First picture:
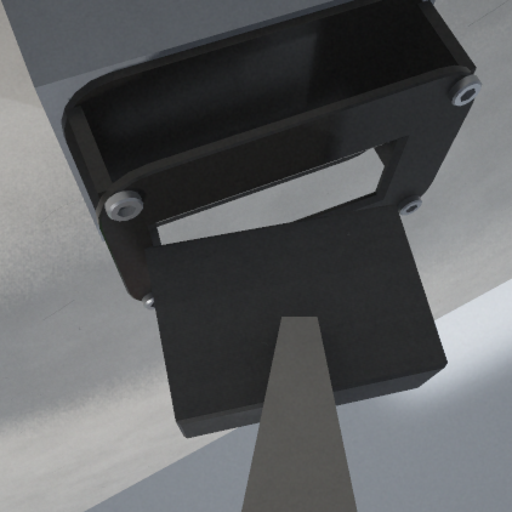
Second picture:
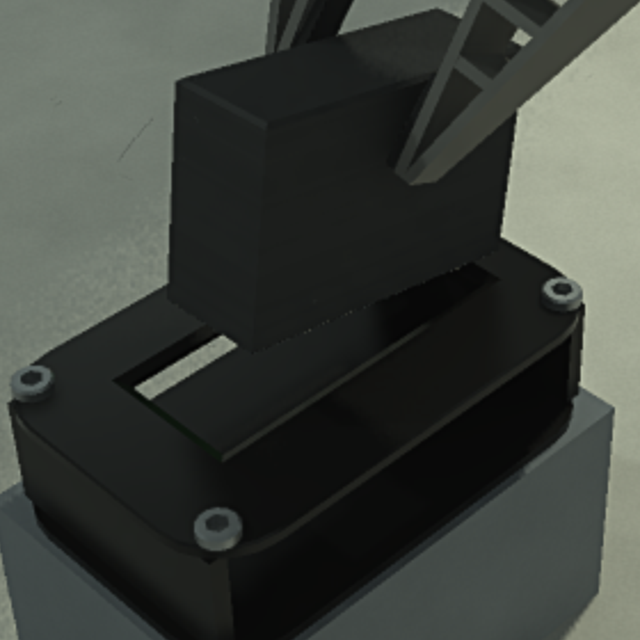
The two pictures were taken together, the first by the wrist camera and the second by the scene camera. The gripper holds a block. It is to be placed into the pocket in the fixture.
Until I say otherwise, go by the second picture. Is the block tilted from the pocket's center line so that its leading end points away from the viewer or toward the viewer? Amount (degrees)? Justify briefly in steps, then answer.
If it were straight, the block would be seen about 52° from end-on
It's seen about 61° from end-on
Its tail end leans 61 - 52 = 9° away from the viewer, so its leading end points toward the viewer
=> toward, 9 degrees

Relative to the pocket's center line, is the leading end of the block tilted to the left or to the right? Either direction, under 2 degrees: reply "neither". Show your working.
Leading end at (339, 277)
30 mm back along its center line: (356, 95)
If it were straight, that would be at (333, 111)
The difference has a component of 23.6 px to the right
At about 7.04 px/mm, that's 23.6 / 7.04 = 3.4 mm
Its tail end leans asin(3.4 / 30) = 7° that way, so its leading end points to the left
=> left

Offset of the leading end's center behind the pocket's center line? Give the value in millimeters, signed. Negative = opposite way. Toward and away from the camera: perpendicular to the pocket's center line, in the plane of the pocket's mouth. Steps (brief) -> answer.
The second picture: leading end at (339, 277), pocket at (313, 328)
The first picture: leading end at (270, 244), pocket at (280, 211)
Let g be the gap along the axis, d the offset away from the second picture's camera, and s the offset to the right in the second picture
s ≈ 4.3 mm
In the second picture it looks 7.4 mm out along the axis: 0.77 g + 0.64 d - 0.01 s = 7.4
In the first picture it looks -5.1 mm across the axis (right is positive): -0.85 d - 0.52 s = -5.1
Solving: g = 6.9 mm, d = 3.4 mm
=> 3.4

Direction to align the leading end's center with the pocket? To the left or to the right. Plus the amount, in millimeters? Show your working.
Leading end at (339, 277), pocket at (313, 328)
Gap along the axis ≈ 6.9 mm
Pushed straight in, it lands at (341, 312)
Its miss has a component of 28.3 px to the right
Scale that way ≈ 6.56 px/mm
Offset = 28.3 / 6.56 = 4.3 mm
=> left, 4.3 mm
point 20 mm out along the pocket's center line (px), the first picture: (319, 287)
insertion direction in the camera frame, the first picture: [-0.40, -0.86, 0.31]
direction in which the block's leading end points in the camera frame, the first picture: [-0.22, -0.93, 0.29]
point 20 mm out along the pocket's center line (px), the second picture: (308, 222)
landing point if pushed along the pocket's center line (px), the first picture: (257, 218)
